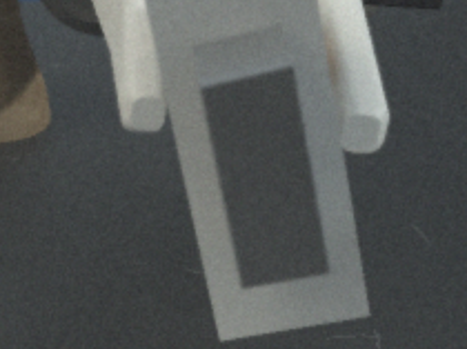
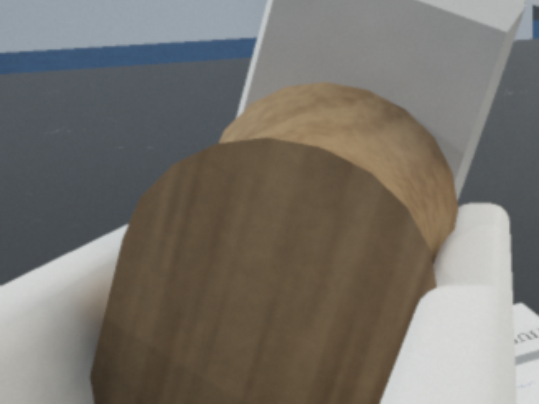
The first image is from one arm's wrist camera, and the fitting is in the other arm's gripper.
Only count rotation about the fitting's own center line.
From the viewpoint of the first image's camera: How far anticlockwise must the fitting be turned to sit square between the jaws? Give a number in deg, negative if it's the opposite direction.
-20

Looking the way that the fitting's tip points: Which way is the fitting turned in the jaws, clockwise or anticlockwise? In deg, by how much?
clockwise, 20°
